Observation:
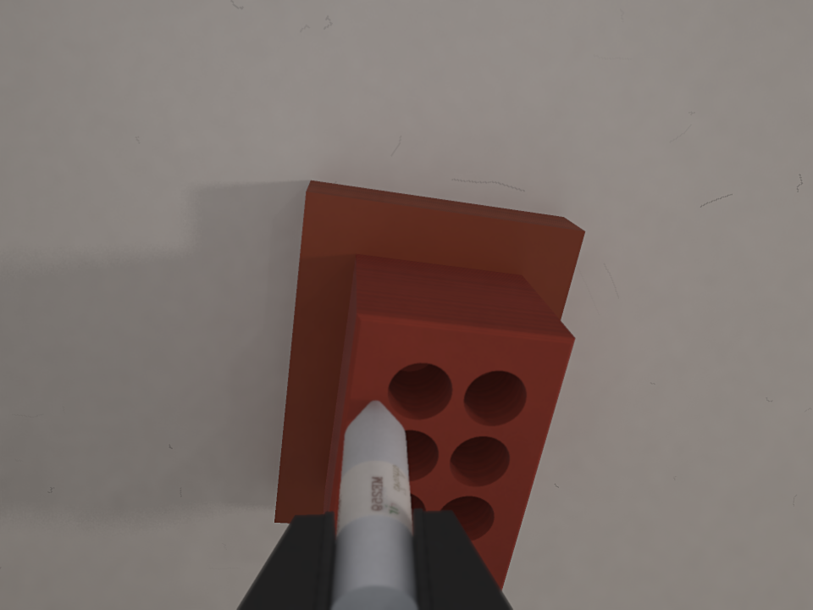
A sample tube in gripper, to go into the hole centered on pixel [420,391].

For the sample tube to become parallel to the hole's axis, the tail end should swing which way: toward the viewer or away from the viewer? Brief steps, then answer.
If it were straight, the sample tube would be seen about 32° from end-on
It's seen about 35° from end-on
Its tail end leans 35 - 32 = 3° away from the viewer, so its leading end points toward the viewer
=> toward
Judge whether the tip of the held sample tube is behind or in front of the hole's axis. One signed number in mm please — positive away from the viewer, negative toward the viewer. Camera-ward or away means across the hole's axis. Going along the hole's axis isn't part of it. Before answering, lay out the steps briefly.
Leading end at (375, 406), hole at (420, 391)
Gap along the axis ≈ 0.3 mm
Pushed straight in, it lands at (375, 405)
Its miss has a component of 7.4 px away from the viewer
Scale that way ≈ 3.22 px/mm
Offset = 7.4 / 3.22 = 2.3 mm
=> 2.3
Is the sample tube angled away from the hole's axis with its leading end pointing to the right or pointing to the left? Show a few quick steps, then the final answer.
Leading end at (375, 406)
50 mm back along its center line: (374, 562)
If it were straight, that would be at (384, 551)
The difference has a component of 11.9 px to the left
At about 5.37 px/mm, that's 11.9 / 5.37 = 2.2 mm
Its tail end leans asin(2.2 / 50) = 3° that way, so its leading end points to the right
=> right
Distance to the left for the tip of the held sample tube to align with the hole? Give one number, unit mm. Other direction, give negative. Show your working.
Leading end at (375, 406), hole at (420, 391)
Gap along the axis ≈ 0.3 mm
Pushed straight in, it lands at (375, 405)
Its miss has a component of 46.3 px to the left
Scale that way ≈ 3.73 px/mm
Offset = 46.3 / 3.73 = 12.4 mm
=> -12.4
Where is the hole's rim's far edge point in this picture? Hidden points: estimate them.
(423, 419)
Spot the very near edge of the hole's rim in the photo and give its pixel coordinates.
(416, 363)
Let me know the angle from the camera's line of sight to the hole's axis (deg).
31°
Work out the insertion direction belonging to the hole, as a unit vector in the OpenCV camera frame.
[-0.09, -0.37, 0.93]
